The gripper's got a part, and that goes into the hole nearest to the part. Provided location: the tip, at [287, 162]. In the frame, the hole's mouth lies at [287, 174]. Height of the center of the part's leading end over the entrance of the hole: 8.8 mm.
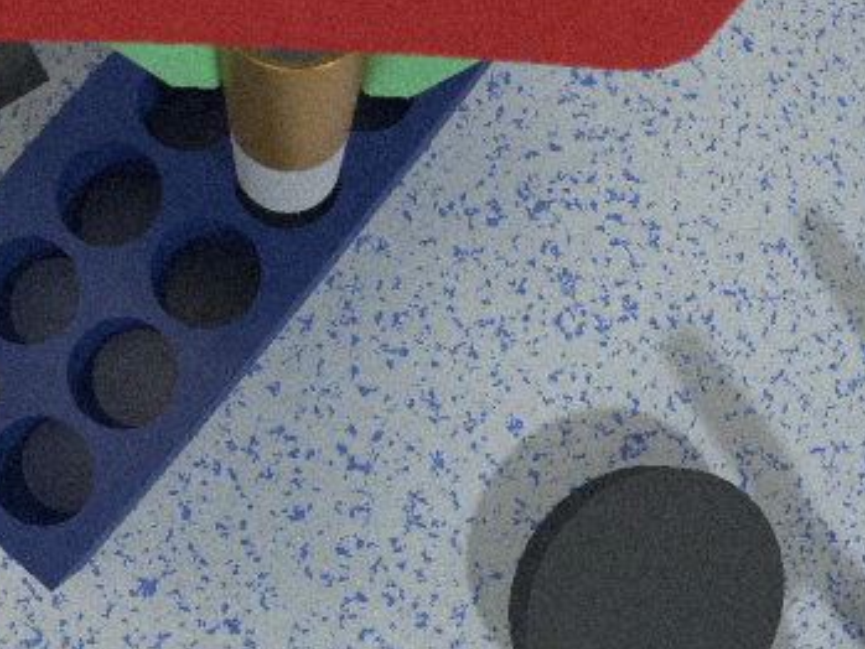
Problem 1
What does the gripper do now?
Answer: It's lined up and straight, so push it straight in.
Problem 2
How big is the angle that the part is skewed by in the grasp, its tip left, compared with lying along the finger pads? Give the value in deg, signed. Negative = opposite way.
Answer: 0
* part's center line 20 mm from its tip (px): [289, 126]
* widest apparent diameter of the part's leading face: 103 px
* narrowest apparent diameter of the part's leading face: 99 px
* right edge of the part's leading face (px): [339, 165]
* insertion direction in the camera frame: [0.02, 0.25, 0.97]
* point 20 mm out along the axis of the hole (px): [288, 142]
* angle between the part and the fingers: 5°
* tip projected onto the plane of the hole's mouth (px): [287, 175]
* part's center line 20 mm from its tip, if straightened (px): [289, 126]
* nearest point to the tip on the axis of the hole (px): [287, 161]
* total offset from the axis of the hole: 0.0 cm
